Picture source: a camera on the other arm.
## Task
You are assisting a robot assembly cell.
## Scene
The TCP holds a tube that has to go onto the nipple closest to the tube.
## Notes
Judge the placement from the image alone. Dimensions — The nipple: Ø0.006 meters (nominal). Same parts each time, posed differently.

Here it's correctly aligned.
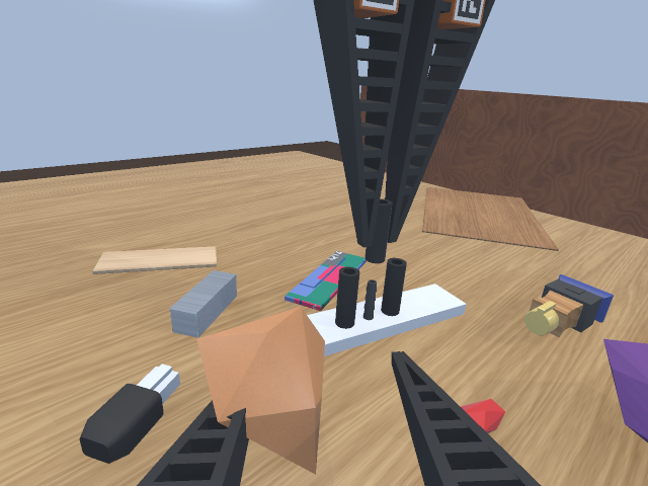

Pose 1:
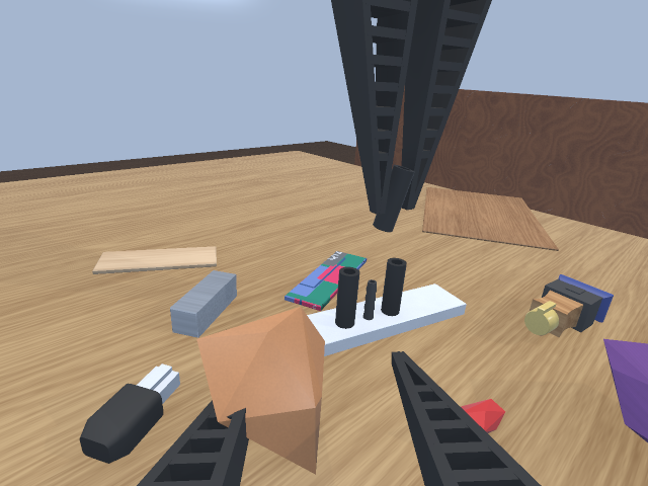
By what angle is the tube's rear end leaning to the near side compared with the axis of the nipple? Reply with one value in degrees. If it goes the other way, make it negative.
-4

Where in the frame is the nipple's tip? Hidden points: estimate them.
(372, 281)

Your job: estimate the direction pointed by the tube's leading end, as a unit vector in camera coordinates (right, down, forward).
[-0.28, 0.90, 0.34]

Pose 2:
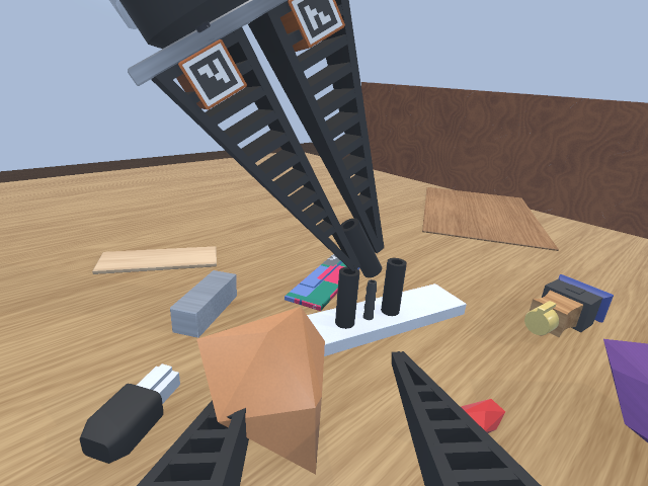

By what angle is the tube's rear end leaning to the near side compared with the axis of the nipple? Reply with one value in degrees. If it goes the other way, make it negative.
+15

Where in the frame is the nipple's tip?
(372, 281)

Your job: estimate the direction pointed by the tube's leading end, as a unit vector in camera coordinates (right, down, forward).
[0.44, 0.76, 0.49]
